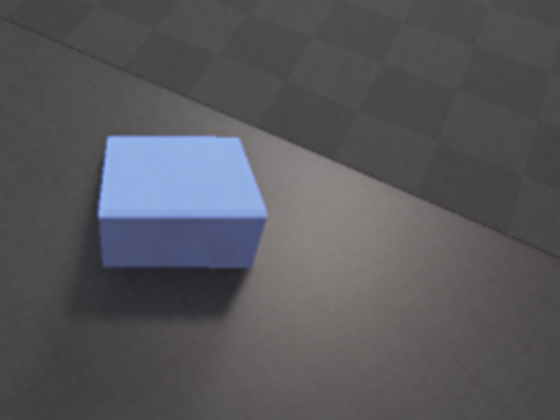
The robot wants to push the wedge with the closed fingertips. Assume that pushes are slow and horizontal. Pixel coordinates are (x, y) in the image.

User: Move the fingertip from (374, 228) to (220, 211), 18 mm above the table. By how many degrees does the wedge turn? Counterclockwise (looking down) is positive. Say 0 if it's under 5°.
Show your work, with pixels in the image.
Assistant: In the image, it goes mostly left.
The center of mass is at (177, 199). Projected to the push's height, it's at (179, 178).
The push's line passes below the center of mass.
Pushing left, below the center of mass, turns it clockwise.
Answer: -21
